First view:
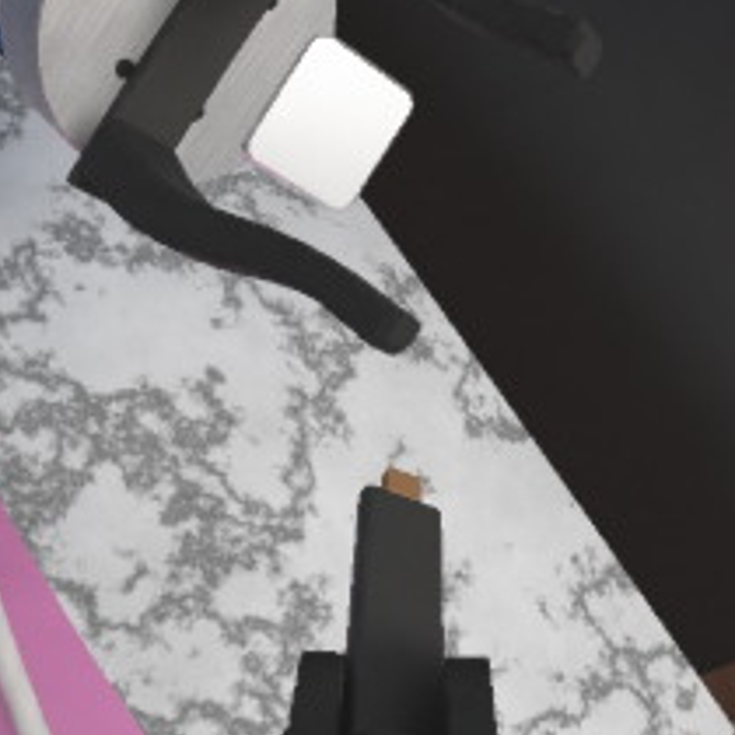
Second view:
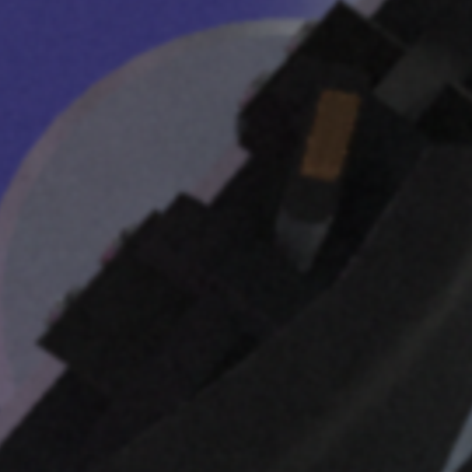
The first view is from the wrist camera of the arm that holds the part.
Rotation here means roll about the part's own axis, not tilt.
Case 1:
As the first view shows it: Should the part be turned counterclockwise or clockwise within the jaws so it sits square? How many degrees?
Counterclockwise, 24.3 degrees
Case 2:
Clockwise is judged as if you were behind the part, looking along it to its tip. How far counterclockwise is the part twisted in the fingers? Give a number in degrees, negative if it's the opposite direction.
-24.3
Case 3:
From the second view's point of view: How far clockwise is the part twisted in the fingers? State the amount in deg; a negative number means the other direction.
-24.3
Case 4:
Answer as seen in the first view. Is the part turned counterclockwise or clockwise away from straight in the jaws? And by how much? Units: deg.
Clockwise, 24.3 degrees
